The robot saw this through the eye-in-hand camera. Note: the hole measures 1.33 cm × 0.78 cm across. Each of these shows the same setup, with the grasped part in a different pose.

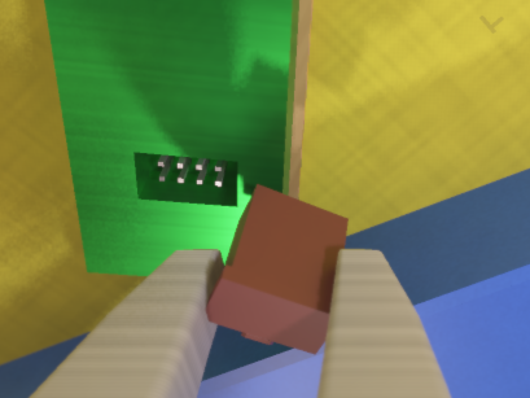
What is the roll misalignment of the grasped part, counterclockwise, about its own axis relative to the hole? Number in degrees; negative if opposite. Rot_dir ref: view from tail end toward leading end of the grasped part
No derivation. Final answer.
-19

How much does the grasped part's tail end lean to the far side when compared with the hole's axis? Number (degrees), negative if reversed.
+5

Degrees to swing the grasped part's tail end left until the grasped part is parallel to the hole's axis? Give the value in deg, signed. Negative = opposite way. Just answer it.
-2

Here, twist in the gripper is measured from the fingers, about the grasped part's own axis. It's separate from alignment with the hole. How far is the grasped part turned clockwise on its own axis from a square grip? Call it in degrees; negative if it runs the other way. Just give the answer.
+28
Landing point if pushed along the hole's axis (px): [296, 204]
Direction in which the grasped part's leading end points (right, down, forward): [0.00, -0.61, 0.79]
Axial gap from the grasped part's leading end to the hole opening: 3.1 mm

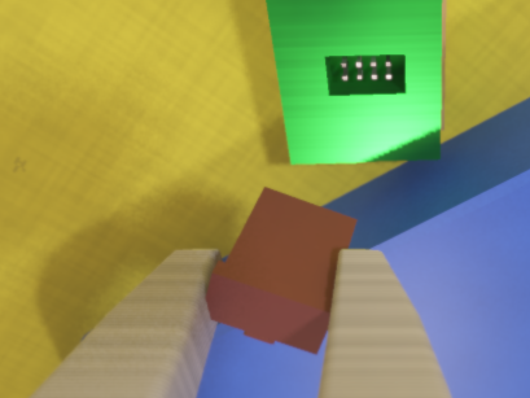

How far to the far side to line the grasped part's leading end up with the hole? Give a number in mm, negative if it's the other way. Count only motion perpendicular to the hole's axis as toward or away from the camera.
-5.8

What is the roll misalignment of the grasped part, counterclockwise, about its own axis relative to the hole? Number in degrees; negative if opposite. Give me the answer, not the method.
-20

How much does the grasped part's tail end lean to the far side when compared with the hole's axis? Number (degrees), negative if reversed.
-1

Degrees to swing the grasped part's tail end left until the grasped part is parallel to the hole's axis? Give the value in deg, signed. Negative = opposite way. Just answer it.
-10

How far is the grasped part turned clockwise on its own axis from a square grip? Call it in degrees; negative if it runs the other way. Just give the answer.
+20
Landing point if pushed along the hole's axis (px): [321, 99]
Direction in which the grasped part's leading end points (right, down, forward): [0.12, -0.56, 0.82]
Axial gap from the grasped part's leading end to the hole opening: 30.5 mm

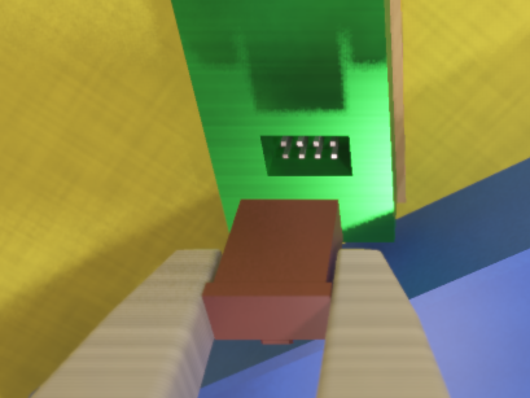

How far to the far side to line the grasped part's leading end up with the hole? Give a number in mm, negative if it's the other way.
0.0

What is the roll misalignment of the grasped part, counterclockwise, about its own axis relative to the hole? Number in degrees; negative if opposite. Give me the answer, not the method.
0

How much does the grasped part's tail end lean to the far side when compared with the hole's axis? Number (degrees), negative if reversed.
0

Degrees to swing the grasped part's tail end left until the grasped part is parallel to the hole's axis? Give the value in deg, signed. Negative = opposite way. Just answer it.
0

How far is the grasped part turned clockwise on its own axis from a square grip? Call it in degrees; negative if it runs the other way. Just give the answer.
0
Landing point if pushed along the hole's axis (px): [307, 156]
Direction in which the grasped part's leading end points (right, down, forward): [0.00, -0.61, 0.79]
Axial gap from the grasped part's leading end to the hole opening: 13.6 mm

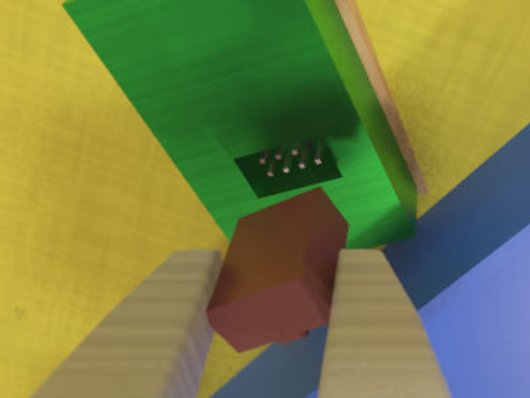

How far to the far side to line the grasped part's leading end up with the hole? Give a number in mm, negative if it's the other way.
-3.4

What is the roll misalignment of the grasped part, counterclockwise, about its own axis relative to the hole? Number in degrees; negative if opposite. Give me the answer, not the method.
+9

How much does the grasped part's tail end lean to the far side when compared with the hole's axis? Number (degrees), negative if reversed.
-2

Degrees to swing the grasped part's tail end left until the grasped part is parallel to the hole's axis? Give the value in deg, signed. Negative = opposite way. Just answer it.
-1

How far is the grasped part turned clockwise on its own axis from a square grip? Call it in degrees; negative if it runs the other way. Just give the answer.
-26
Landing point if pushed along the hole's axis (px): [301, 189]
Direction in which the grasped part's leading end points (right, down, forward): [0.01, -0.59, 0.81]
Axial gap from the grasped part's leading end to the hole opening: 6.3 mm

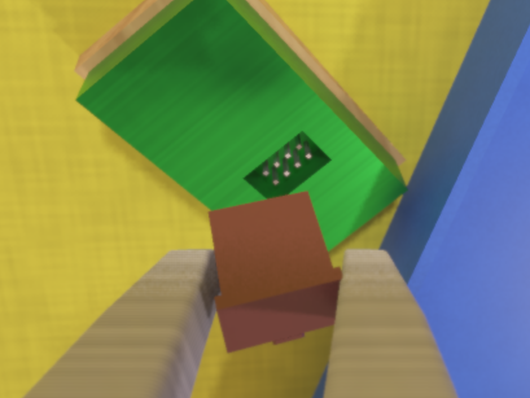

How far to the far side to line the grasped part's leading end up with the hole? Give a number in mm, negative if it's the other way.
+6.6

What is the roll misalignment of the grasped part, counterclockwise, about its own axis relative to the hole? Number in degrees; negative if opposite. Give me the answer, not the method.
-35

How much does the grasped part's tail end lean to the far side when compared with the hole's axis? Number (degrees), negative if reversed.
+10

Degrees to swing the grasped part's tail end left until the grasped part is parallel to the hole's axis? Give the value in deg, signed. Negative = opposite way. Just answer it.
+6

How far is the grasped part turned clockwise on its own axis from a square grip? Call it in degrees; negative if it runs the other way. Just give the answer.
+2
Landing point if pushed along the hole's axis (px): [256, 137]
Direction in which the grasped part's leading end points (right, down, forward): [-0.34, -0.59, 0.73]
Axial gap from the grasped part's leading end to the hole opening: 24.6 mm

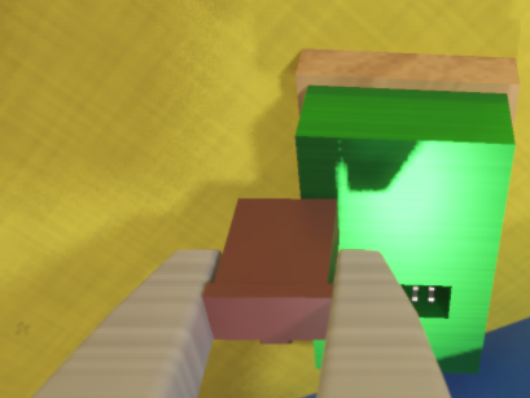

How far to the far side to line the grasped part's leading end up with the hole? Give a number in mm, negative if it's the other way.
+15.5

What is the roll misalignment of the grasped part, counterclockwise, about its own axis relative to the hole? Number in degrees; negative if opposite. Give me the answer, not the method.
+1

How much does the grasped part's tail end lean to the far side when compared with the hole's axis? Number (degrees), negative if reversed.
+1

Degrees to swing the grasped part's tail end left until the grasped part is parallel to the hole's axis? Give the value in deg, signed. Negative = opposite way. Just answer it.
+1

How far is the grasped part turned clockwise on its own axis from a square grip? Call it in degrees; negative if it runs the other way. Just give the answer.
+2
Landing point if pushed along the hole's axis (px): [291, 215]
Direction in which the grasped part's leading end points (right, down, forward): [-0.02, -0.63, 0.78]
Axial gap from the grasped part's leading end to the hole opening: 0.3 mm
